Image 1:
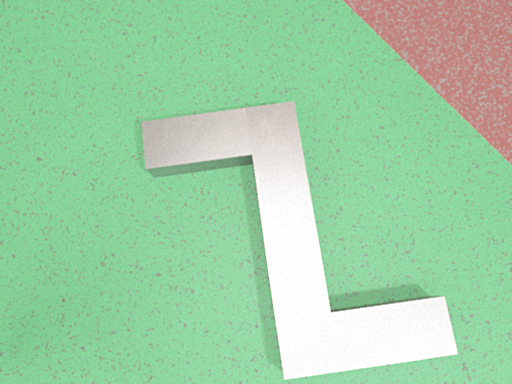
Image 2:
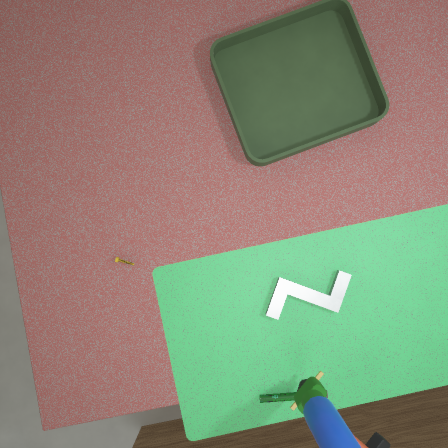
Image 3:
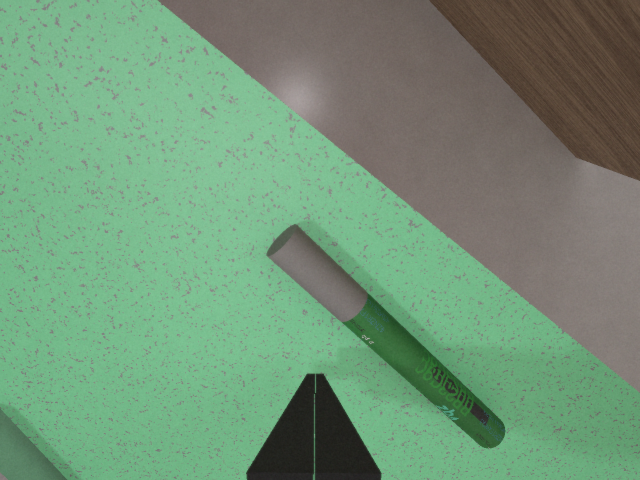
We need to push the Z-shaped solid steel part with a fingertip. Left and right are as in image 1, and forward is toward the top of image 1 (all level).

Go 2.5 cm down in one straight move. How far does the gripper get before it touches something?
About 1.9 cm
